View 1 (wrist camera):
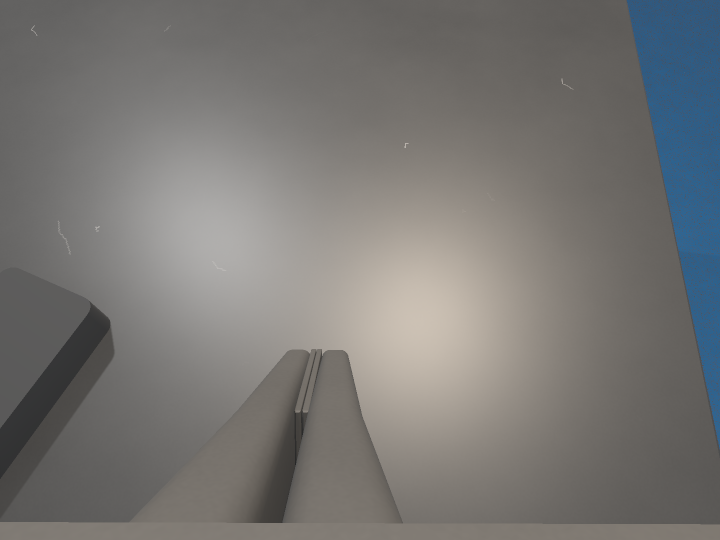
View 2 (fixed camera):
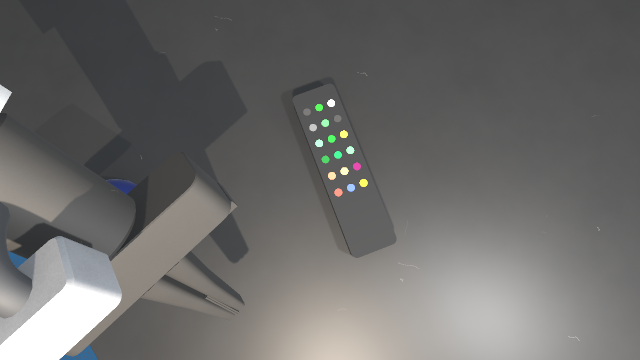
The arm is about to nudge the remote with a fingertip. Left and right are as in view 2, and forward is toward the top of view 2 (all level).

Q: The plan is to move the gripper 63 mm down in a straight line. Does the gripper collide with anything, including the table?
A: Yes.
